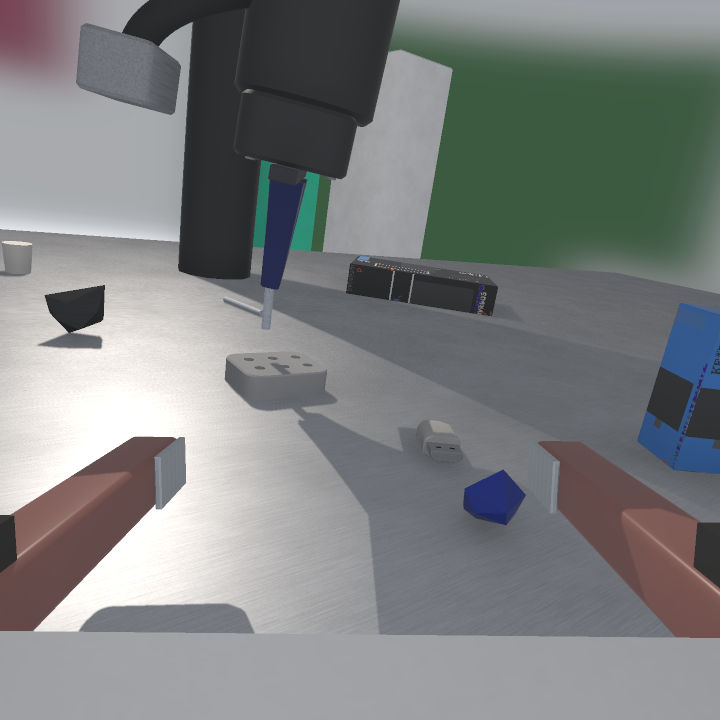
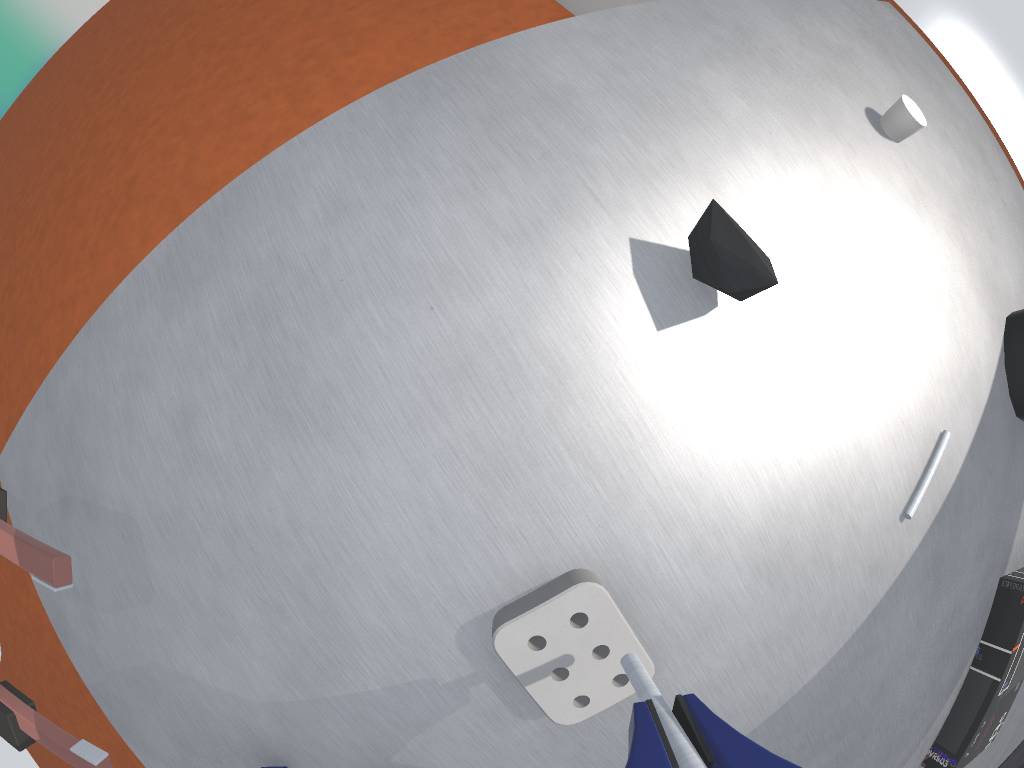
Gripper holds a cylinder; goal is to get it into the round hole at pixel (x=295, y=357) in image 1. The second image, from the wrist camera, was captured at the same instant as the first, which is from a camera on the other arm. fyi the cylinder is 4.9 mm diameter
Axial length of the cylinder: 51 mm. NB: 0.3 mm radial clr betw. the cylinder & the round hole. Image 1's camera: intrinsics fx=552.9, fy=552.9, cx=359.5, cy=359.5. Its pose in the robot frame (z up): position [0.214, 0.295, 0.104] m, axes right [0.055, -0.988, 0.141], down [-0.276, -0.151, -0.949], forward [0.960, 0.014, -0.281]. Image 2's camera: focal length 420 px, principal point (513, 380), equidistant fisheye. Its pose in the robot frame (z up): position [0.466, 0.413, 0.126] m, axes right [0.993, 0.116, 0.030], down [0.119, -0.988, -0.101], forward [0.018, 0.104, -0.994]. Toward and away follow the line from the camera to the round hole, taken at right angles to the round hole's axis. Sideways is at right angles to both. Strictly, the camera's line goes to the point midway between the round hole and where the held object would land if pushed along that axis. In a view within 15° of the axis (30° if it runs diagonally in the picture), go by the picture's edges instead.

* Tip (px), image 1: (265, 328)
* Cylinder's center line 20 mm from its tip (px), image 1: (269, 292)
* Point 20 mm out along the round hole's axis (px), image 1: (299, 322)
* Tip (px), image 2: (629, 660)
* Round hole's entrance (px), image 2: (620, 680)
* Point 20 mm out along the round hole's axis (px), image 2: (638, 717)
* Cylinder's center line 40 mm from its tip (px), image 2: (684, 755)
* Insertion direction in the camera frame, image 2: [-0.03, 0.10, 0.99]
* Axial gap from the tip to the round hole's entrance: 15.2 mm
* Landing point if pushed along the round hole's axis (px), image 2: (615, 635)
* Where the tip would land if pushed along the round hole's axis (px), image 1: (263, 354)
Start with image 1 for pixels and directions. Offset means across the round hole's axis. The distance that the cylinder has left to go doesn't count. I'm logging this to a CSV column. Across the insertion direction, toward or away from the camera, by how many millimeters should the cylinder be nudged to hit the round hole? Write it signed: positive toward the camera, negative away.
-2.3
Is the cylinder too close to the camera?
Yes.
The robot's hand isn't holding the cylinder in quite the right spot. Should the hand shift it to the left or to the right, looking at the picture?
It should shift it to the right.
